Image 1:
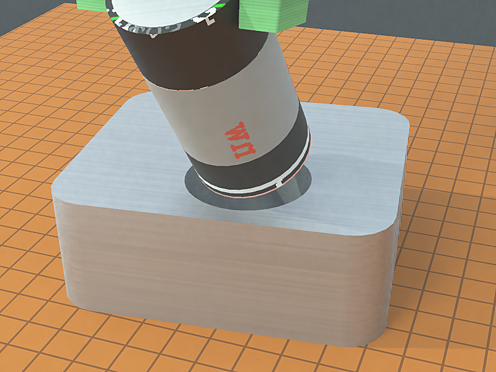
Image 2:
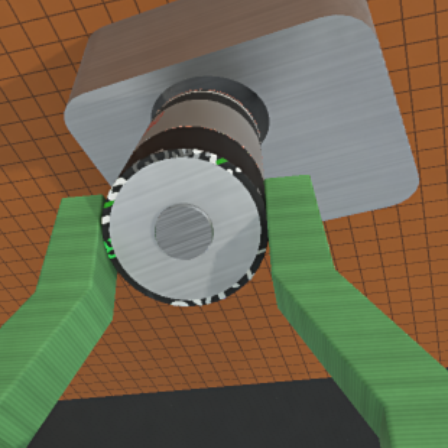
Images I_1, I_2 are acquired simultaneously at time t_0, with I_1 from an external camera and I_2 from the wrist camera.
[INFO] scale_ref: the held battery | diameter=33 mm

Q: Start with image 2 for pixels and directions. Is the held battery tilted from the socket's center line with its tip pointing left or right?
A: Right

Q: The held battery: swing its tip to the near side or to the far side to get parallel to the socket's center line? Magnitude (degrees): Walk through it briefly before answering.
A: If it were straight, the held battery would be seen about 44° from end-on
It's seen about 16° from end-on
Its tail end leans 44 - 16 = 28° to the near side, so its tip points to the far side
Answer: Near side, 28°

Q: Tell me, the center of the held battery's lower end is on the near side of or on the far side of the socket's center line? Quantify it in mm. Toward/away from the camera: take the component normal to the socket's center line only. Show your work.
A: Image 2: tip at [203, 144], socket at [209, 122]
Image 1: tip at [252, 149], socket at [248, 177]
Let g be the gap along the axis, d the offset away from image 2's camera, and s the offset to the right in image 2
s ≈ -1.5 mm
In image 2 it looks 6.5 mm out along the axis: 0.67 g + 0.74 d = 6.5
In image 1 it looks 1.4 mm across the axis (right is positive): 0.64 d - 0.77 s = 1.4
Solving: g = 9.3 mm, d = 0.4 mm
Answer: Far side, 0.4 mm

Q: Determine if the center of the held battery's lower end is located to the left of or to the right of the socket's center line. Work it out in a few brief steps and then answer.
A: Tip at [203, 144], socket at [209, 122]
Gap along the axis ≈ 9.3 mm
Pushed straight in, it lands at [204, 123]
Its miss has a component of 4.9 px left
Scale that way ≈ 3.32 px/mm
Offset = 4.9 / 3.32 = 1.5 mm
Answer: Left
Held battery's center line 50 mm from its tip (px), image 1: [192, 15]
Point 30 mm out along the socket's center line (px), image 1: [246, 77]
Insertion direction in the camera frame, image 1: [0.01, 0.87, 0.49]
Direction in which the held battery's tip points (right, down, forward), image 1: [0.28, 0.57, 0.77]
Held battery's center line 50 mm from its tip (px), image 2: [189, 209]
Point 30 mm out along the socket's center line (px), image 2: [205, 199]
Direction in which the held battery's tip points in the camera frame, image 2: [0.07, -0.20, 0.98]
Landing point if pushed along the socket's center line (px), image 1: [252, 178]

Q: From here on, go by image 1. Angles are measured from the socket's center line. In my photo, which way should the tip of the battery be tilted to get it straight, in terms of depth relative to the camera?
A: Toward the camera
